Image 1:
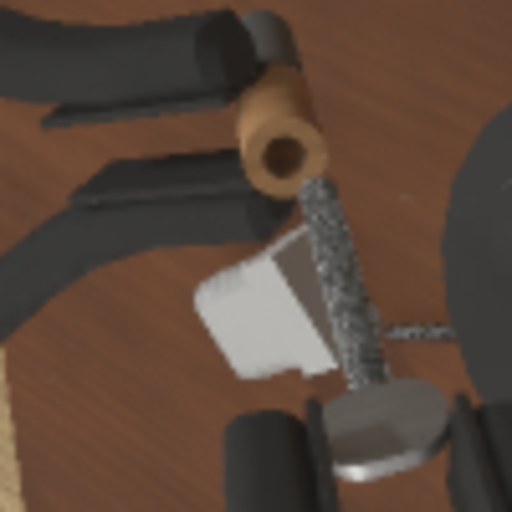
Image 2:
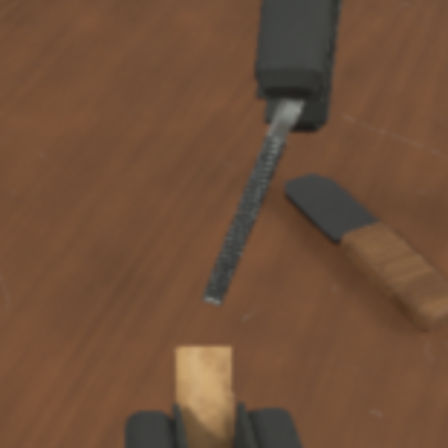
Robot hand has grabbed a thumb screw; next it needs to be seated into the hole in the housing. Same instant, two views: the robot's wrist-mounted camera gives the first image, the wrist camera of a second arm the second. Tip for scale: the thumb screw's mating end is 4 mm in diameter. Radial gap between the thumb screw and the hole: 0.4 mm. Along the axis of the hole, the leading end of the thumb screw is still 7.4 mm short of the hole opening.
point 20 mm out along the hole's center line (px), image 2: (201, 222)
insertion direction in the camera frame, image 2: [0.02, 1.00, 0.02]
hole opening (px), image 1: (284, 157)
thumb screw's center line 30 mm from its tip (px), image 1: (377, 408)
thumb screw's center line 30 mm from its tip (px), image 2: (280, 130)
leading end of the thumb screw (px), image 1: (316, 189)
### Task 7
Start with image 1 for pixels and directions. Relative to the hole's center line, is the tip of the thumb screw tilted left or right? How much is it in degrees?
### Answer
left, 1.2°
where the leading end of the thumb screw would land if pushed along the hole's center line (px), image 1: (311, 165)
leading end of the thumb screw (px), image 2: (211, 302)
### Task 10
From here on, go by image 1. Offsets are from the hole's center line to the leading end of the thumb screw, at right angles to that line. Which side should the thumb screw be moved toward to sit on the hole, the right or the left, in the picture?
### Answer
left
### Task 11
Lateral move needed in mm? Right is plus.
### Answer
-2.5 mm
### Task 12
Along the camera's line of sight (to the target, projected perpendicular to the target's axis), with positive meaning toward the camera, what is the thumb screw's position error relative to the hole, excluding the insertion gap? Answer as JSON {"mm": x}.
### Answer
{"mm": -1.6}
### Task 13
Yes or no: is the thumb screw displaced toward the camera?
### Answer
No
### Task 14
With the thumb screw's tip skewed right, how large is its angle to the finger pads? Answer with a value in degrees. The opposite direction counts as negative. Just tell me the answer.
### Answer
-5.0
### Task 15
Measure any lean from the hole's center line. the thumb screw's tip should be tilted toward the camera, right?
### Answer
no
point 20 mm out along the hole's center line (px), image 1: (299, 224)
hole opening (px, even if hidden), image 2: (203, 347)
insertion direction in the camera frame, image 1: [0.00, -0.45, 0.89]
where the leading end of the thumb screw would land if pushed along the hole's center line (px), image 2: (211, 348)
